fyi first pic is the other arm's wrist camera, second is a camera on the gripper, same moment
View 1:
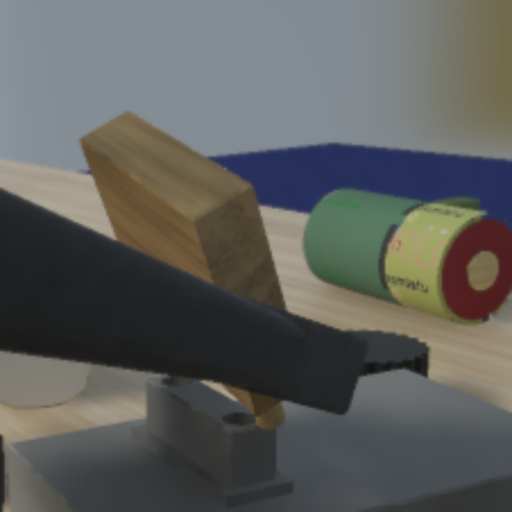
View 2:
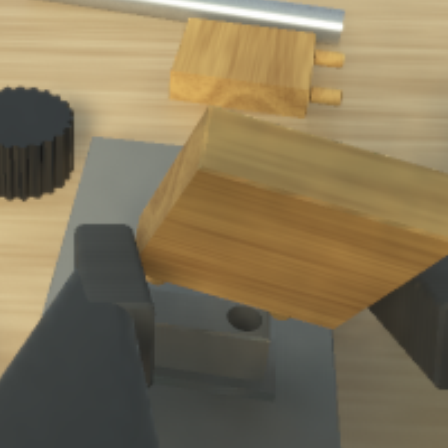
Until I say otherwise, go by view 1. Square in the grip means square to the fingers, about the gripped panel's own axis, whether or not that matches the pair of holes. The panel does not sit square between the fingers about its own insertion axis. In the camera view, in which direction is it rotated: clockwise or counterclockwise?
Clockwise
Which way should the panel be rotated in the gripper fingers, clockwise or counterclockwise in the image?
Counterclockwise
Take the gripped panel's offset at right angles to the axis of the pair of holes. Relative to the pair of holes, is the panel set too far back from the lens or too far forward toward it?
Too far forward toward the lens, 4 mm.
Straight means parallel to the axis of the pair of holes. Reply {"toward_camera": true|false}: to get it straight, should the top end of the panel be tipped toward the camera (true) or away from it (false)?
{"toward_camera": false}
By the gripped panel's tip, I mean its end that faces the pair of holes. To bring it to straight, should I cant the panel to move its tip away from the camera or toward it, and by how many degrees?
Tip toward the camera, 26°
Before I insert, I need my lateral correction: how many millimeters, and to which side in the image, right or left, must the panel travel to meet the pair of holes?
4 mm, left
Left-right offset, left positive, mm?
-4 mm
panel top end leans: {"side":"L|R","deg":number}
{"side":"L","deg":14}
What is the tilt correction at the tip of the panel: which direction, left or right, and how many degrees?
Left, 14°
